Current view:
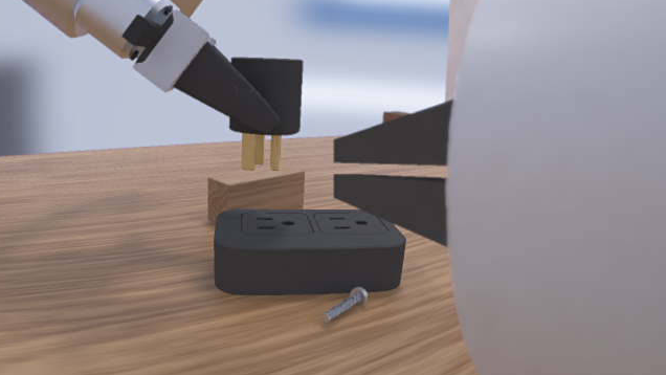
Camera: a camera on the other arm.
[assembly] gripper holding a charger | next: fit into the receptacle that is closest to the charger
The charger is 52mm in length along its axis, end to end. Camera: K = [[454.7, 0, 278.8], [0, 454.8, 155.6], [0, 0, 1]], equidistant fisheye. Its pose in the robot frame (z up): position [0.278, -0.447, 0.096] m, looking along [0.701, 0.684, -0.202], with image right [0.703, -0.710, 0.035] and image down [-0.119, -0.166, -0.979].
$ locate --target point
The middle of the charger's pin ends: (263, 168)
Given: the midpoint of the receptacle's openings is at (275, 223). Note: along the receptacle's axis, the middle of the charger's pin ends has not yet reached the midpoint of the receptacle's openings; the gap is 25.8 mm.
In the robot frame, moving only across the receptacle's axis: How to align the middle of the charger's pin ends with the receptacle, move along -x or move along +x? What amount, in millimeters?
2.1 mm +x

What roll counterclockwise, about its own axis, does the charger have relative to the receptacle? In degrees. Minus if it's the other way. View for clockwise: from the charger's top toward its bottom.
-22.7

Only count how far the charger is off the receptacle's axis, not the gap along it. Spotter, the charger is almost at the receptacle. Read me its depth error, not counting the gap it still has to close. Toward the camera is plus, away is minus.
-3.9 mm

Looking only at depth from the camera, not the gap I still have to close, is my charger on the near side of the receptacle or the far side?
It's on the far side.

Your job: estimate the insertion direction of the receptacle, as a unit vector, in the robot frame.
[0.00, 0.00, -1.00]

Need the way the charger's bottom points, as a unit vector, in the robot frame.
[0.01, 0.01, -1.00]

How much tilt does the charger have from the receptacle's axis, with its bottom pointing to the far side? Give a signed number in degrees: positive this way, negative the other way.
+0.8
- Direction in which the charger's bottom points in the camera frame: [-0.04, 0.98, 0.22]
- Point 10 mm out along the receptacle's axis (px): (276, 203)
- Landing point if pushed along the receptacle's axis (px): (261, 219)
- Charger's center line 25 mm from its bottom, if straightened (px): (264, 115)
